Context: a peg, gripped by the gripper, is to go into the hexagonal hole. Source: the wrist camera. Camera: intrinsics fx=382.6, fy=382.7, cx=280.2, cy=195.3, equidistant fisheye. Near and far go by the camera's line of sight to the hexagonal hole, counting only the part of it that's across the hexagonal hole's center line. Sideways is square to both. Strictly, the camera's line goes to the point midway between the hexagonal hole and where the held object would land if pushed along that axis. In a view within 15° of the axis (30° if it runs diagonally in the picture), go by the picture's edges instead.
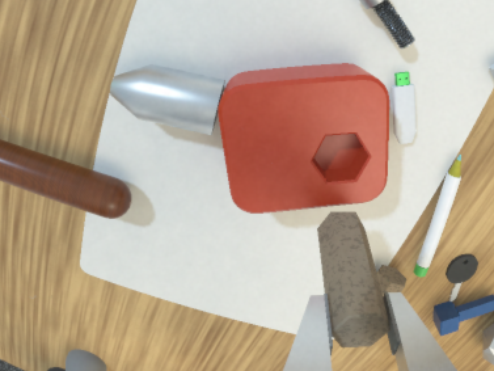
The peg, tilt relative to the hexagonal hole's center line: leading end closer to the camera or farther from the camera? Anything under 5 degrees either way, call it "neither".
neither
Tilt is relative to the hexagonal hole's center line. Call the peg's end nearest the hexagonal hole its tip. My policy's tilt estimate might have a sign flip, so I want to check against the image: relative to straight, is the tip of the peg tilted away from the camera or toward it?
The tip is tilted toward the camera.
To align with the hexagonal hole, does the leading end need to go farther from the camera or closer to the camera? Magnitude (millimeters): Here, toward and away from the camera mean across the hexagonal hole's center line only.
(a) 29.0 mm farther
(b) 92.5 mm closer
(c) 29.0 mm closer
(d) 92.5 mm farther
c
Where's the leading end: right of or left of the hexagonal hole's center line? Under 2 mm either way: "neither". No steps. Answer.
left
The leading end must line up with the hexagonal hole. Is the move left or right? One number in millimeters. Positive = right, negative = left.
+12.5
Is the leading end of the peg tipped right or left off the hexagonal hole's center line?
right
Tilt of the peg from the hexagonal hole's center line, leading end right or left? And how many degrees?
right, 5 degrees
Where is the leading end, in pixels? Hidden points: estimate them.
[341, 227]
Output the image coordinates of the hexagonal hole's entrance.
[341, 159]
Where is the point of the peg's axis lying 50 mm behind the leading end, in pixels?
[356, 308]
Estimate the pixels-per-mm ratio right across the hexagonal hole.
2.2
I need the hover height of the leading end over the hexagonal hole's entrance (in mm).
8.9 mm
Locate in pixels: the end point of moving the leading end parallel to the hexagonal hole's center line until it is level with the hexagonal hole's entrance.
[337, 217]
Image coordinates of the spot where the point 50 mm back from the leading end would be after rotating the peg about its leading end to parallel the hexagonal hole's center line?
[365, 299]
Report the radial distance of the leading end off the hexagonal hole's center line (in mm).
31.6 mm
